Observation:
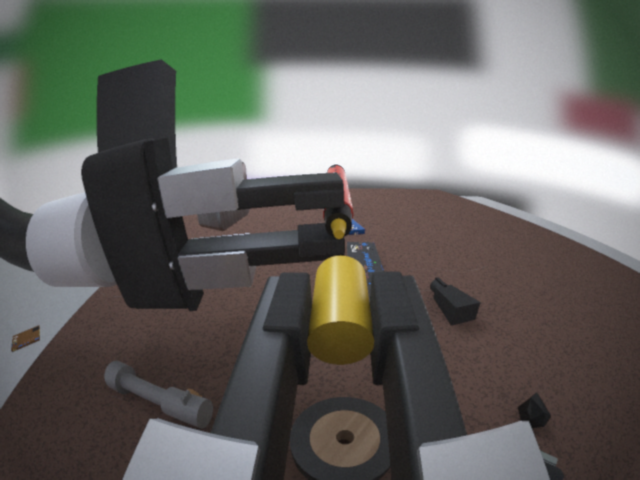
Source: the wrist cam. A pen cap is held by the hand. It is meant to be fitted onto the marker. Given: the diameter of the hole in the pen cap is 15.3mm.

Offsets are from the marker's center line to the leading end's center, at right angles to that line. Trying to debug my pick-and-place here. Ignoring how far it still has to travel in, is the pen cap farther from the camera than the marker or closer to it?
Farther

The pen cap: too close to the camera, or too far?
Too far
